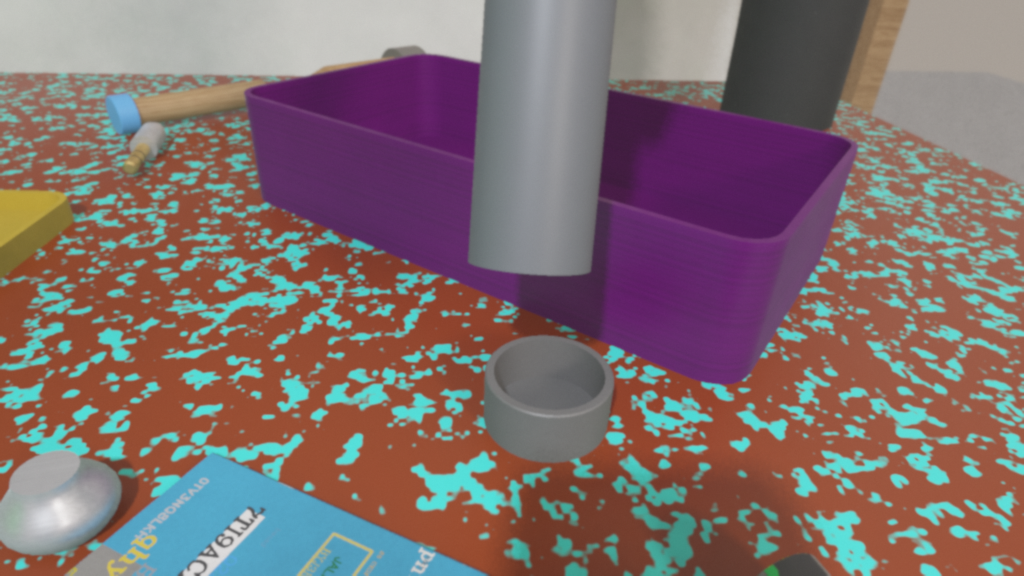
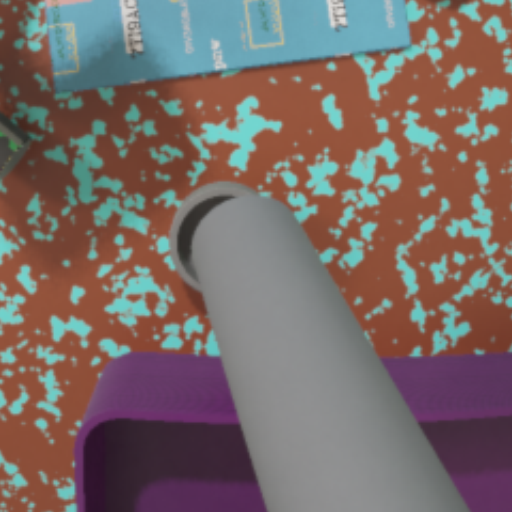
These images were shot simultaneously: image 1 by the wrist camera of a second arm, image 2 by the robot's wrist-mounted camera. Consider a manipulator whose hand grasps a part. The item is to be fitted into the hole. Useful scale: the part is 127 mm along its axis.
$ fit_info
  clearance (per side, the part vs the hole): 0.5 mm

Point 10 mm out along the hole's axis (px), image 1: [552, 342]
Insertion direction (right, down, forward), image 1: [-0.05, 0.85, 0.52]
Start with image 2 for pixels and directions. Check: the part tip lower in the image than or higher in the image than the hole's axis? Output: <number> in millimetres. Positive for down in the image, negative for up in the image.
-6
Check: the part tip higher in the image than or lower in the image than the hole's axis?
Higher
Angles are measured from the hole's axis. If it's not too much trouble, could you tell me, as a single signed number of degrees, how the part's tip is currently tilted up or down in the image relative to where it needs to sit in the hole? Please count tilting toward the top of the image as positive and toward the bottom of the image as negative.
+19°
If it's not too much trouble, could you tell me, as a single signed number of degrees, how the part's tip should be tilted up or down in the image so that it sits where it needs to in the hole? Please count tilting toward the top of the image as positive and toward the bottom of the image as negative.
-19°
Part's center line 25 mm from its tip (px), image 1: [537, 158]
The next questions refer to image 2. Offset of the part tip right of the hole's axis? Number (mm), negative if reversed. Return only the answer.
5
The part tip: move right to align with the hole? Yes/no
No
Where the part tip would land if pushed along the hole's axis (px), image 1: [521, 377]
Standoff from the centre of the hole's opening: 34 mm
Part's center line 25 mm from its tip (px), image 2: [270, 299]
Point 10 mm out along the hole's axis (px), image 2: [226, 250]
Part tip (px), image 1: [529, 265]
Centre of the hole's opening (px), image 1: [549, 372]
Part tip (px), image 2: [247, 245]
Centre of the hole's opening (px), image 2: [225, 243]
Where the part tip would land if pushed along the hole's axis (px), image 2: [241, 223]
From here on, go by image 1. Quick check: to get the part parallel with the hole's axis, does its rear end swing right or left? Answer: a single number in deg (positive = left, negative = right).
0
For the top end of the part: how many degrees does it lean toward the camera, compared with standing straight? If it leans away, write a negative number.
-21°
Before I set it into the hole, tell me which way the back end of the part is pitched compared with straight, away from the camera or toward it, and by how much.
Away from the camera by 21°
